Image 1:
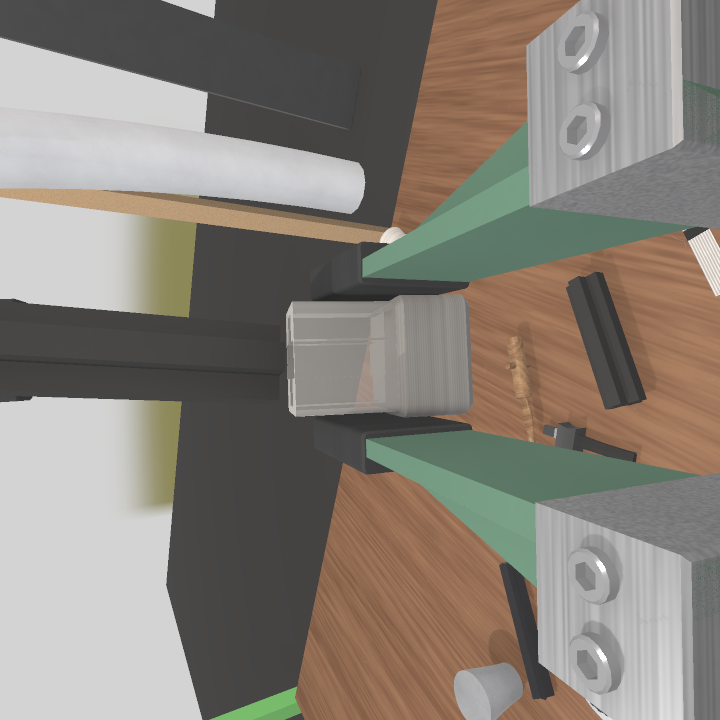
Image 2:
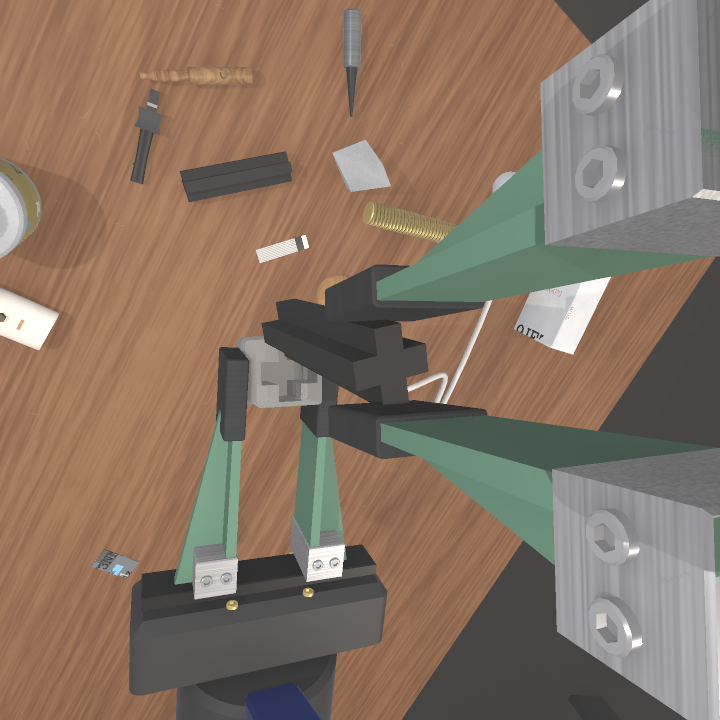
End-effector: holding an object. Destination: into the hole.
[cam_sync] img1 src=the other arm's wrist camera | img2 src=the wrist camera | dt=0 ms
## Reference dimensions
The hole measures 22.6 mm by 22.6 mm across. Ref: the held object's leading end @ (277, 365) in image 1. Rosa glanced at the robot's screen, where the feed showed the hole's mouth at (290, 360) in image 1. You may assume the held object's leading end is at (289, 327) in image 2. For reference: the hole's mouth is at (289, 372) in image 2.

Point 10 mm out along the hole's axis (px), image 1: (249, 362)
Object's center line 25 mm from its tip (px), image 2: (313, 336)
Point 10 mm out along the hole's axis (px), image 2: (296, 374)
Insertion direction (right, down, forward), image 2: [-0.38, -0.03, 0.93]
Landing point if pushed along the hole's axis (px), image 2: (287, 327)
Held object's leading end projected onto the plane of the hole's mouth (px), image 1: (286, 364)
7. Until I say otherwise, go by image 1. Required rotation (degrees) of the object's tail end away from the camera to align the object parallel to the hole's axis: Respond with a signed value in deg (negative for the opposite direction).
9
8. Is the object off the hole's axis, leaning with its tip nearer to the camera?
No
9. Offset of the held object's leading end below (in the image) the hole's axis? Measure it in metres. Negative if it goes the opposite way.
0.001
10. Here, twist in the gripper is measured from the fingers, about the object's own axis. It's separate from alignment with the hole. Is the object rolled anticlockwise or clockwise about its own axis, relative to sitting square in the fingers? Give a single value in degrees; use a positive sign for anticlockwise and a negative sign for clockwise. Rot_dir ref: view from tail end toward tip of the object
12
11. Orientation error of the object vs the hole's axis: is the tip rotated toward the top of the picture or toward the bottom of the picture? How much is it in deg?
Down, 5°
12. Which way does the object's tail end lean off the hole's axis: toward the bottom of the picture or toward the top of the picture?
Up
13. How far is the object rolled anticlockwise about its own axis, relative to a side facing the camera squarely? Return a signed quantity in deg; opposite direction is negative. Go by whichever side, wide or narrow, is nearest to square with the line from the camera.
14
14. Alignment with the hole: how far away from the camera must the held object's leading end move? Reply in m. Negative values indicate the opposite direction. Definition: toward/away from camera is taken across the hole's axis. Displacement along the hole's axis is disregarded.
-0.018
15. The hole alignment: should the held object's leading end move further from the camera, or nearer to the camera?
Nearer
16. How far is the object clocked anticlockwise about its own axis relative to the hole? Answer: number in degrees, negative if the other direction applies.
11
